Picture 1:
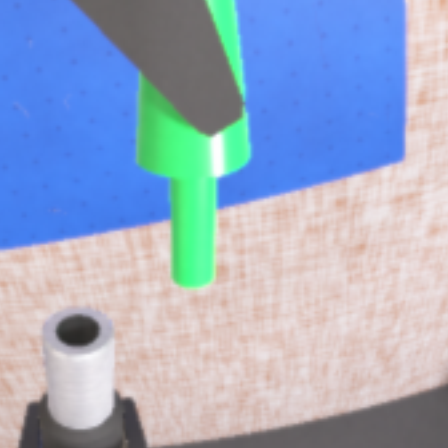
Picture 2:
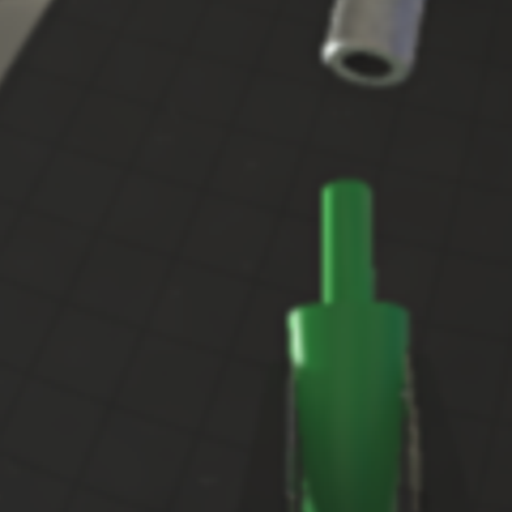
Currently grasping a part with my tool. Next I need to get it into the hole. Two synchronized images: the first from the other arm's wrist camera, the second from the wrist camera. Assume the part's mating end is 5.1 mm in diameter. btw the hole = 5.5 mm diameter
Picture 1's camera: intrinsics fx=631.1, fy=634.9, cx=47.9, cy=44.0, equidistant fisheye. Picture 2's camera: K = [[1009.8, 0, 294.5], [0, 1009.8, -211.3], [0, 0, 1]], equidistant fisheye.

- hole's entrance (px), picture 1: (77, 330)
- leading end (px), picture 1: (192, 277)
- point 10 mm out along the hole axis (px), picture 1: (75, 274)
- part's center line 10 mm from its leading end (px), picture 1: (192, 200)
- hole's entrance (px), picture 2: (367, 65)
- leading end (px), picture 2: (347, 189)
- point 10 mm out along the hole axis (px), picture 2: (349, 149)
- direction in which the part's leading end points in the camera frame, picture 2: [0.01, -0.69, 0.73]
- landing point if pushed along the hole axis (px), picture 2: (362, 119)
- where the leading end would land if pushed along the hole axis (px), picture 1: (186, 328)

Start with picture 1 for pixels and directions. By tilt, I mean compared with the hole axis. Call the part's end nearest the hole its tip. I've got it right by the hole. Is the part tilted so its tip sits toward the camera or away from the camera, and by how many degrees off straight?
Tip toward the camera, 11.8°

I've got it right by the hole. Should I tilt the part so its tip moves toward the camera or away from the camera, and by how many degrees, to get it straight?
Tip away from the camera, 11.8°

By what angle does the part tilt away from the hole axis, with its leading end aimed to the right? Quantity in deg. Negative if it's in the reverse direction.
3.3

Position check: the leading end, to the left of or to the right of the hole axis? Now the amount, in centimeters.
right, 1.4 cm

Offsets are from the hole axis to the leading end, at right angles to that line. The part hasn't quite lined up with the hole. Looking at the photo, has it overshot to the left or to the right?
It has overshot to the right.
